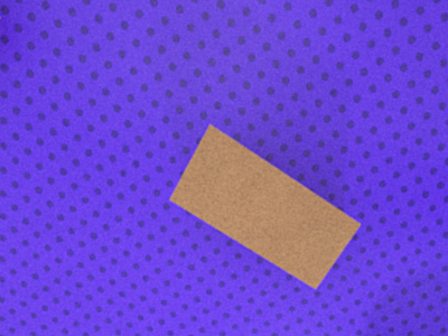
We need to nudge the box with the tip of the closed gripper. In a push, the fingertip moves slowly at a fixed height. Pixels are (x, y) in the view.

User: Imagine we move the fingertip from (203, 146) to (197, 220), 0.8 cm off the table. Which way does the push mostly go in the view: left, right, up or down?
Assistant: down

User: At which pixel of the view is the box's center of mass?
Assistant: (267, 210)

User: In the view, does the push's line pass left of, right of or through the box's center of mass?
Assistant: Left of it

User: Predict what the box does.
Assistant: It slides, and turns counterclockwise by about 20° (seen from above).
